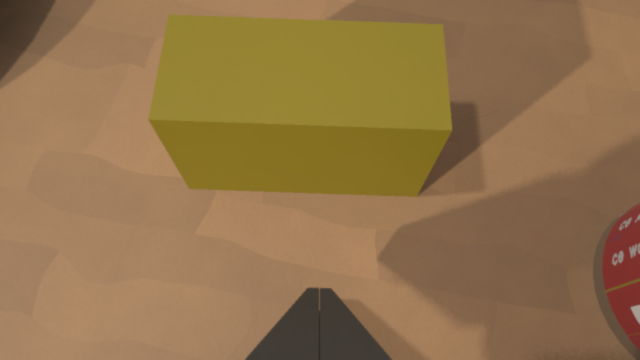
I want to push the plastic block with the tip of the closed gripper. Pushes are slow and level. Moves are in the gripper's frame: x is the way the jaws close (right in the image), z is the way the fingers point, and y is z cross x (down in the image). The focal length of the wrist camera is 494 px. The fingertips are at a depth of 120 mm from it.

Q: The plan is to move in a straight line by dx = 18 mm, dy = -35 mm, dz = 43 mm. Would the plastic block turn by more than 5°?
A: Yes.
